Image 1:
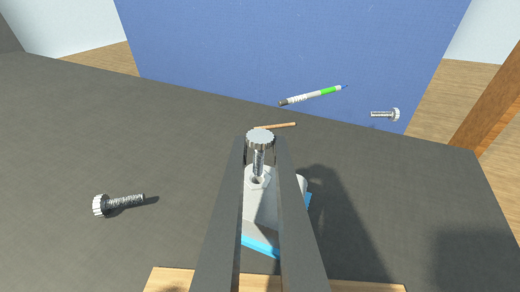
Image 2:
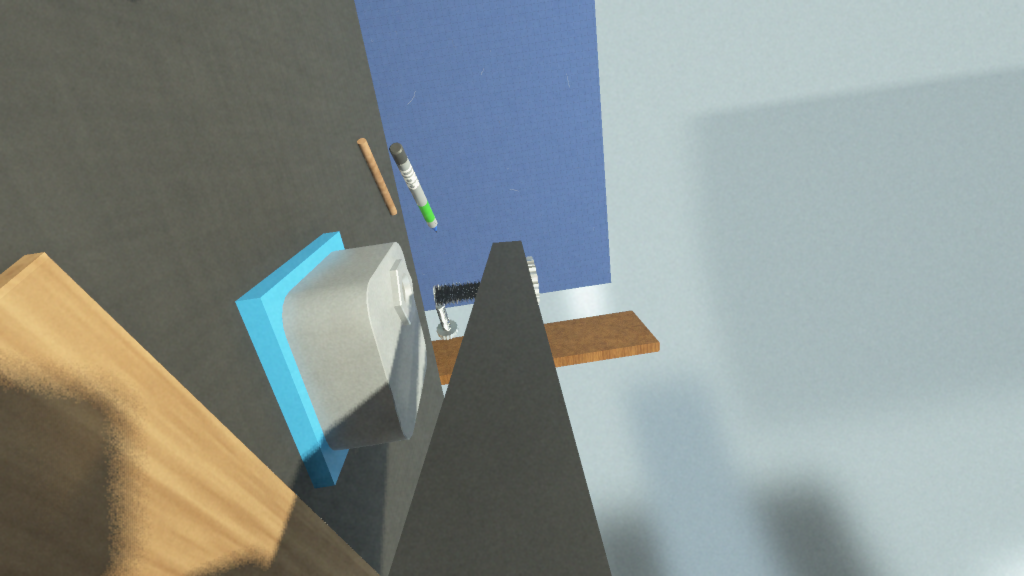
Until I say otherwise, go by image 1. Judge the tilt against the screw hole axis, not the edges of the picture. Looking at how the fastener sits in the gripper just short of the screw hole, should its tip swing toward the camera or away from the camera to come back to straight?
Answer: Its tip should swing 2° away from the camera.

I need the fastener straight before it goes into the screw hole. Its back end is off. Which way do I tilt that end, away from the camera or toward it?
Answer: Toward the camera.

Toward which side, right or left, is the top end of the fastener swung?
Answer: right

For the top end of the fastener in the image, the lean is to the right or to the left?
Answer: right

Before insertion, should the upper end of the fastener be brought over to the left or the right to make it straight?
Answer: left

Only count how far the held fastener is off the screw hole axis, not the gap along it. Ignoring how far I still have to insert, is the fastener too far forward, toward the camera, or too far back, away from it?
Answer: It's too far forward.

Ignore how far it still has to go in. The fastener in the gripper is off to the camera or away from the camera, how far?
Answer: To the camera, 4 mm.

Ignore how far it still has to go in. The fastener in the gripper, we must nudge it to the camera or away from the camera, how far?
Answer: Away from the camera, 4 mm.
